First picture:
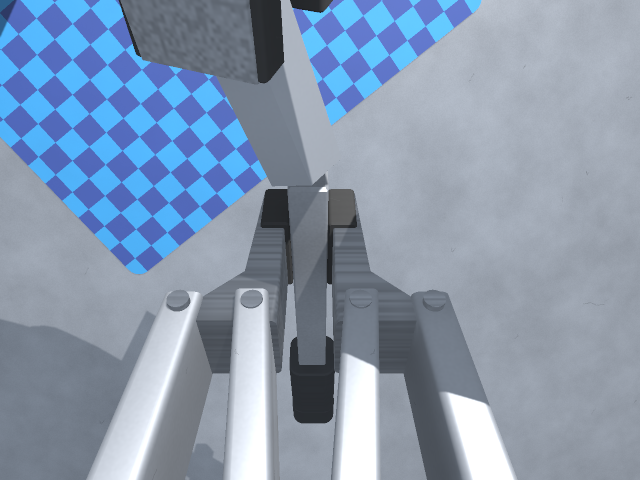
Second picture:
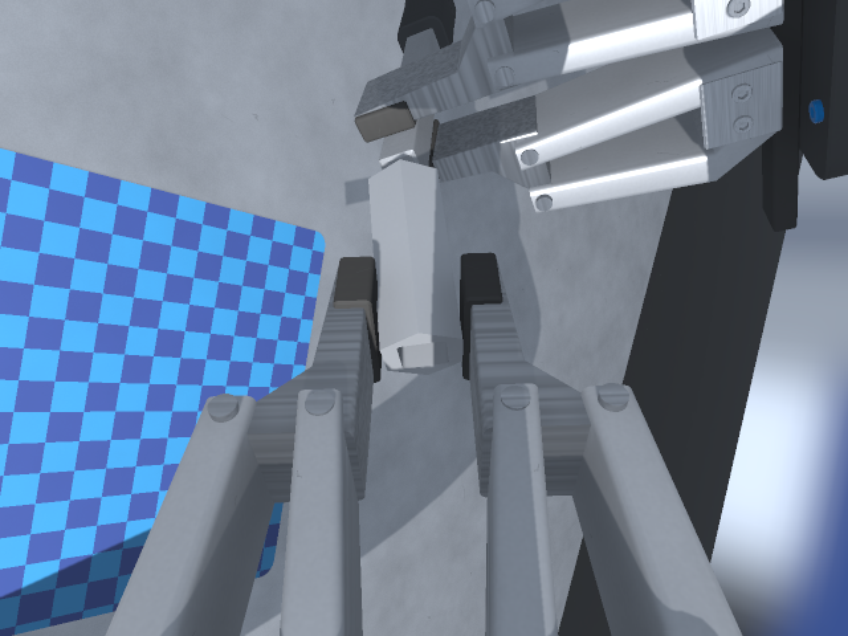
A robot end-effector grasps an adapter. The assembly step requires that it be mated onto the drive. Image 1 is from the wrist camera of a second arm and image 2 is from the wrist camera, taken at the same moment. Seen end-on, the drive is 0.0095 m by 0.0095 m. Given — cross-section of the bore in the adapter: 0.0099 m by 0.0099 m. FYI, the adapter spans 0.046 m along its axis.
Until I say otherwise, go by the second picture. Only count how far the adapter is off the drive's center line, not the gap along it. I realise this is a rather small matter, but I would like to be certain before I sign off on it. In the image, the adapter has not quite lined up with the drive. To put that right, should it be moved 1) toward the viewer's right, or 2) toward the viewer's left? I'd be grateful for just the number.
2
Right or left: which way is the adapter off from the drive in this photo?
It's off to the right.
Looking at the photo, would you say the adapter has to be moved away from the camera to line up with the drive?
No
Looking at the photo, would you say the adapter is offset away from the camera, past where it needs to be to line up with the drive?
Yes
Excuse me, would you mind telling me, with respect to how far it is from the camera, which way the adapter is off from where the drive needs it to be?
Too far from the camera
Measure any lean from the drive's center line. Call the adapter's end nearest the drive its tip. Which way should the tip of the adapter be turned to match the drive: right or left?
Right
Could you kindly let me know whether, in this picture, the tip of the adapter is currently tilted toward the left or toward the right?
The tip is tilted toward the left.
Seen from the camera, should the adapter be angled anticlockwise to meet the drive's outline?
Yes
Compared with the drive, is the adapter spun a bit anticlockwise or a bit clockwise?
clockwise
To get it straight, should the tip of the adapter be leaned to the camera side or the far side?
Lean it 12° to the far side.
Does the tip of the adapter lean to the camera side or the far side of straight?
It leans to the camera side, by 12°.
